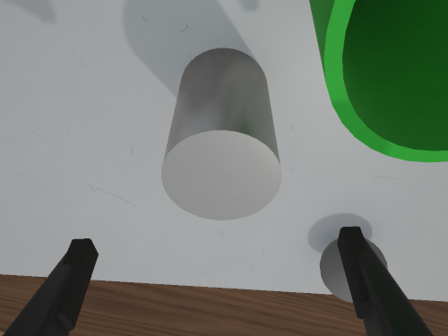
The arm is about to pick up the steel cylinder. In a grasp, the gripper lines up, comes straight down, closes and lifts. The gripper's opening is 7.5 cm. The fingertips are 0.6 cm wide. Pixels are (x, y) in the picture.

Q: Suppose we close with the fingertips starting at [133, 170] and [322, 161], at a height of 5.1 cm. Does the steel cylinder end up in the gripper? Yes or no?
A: Yes
